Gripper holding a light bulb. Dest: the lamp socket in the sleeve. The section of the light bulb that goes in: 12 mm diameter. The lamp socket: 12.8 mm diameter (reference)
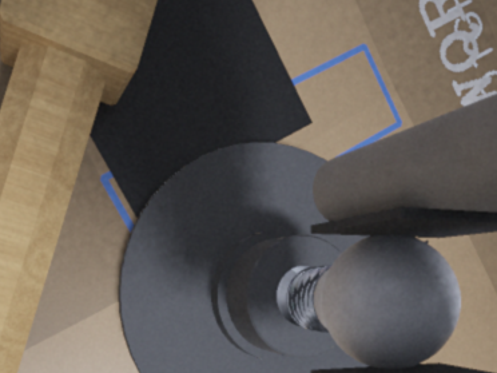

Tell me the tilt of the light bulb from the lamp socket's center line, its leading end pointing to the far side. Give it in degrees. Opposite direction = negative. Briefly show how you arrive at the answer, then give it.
Leading end at [314, 298]
30 mm back along its center line: [410, 302]
If it were straight, that would be at [413, 302]
The difference has a component of 2.6 px to the near side
At about 6.06 px/mm, that's 2.6 / 6.06 = 0.4 mm
Its rear end leans asin(0.4 / 30) = 1° that way, so its leading end points to the far side
So: 1

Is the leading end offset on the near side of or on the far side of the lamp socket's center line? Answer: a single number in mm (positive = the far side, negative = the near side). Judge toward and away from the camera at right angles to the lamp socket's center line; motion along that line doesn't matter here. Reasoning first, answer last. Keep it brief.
Leading end at [314, 298], lamp socket at [304, 296]
Gap along the axis ≈ 14.8 mm
Pushed straight in, it lands at [281, 296]
Its miss has a component of 23.4 px to the near side
Scale that way ≈ 4.38 px/mm
Offset = 23.4 / 4.38 = 5.3 mm
So: -5.3

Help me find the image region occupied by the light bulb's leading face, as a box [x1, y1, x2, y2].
[285, 266, 342, 329]
